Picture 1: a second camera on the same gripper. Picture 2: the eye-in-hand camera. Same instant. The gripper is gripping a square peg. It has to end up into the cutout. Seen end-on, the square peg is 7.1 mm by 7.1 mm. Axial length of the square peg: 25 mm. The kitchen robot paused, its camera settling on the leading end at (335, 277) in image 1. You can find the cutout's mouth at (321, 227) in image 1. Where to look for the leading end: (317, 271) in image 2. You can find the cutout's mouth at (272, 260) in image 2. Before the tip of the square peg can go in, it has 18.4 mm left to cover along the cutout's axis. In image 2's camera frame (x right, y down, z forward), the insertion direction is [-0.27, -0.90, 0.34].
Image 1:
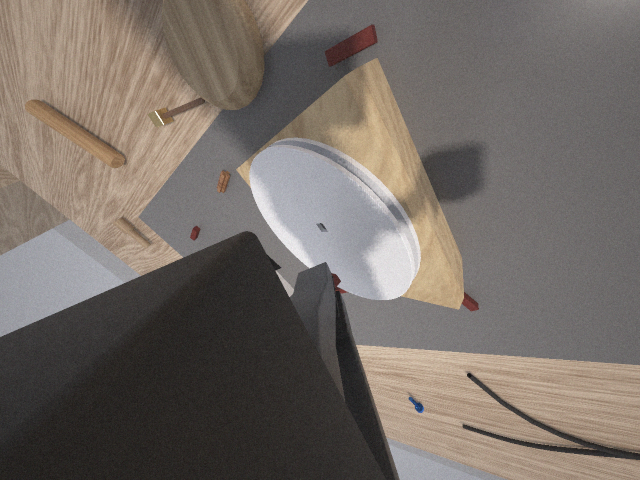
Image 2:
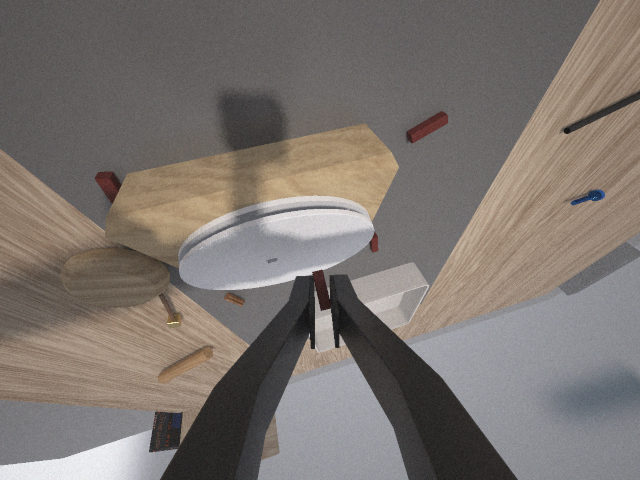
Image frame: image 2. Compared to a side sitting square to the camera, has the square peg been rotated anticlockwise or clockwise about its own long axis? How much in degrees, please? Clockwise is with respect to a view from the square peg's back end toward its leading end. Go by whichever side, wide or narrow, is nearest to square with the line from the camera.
Can't tell exactly from this view: probably between 18° clockwise and 26° anticlockwise. A closer look or another angle would help.

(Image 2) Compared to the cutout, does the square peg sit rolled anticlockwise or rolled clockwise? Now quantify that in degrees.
Unclear from this view: probably between 18° clockwise and 20° anticlockwise. I'd look again from closer, or from another side.

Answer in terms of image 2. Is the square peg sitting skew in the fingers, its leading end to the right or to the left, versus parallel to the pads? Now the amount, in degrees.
left, 11°

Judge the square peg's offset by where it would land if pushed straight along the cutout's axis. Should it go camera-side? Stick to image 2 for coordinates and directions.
No.

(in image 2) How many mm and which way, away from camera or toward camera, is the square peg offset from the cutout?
9 mm toward the camera.

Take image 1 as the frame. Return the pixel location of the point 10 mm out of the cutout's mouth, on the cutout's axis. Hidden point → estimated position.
(313, 237)

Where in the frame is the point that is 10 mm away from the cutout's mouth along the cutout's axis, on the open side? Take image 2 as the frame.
(275, 273)

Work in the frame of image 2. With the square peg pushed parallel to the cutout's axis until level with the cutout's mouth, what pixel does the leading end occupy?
(310, 246)

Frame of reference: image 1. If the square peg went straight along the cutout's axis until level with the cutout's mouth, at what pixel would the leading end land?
(350, 258)
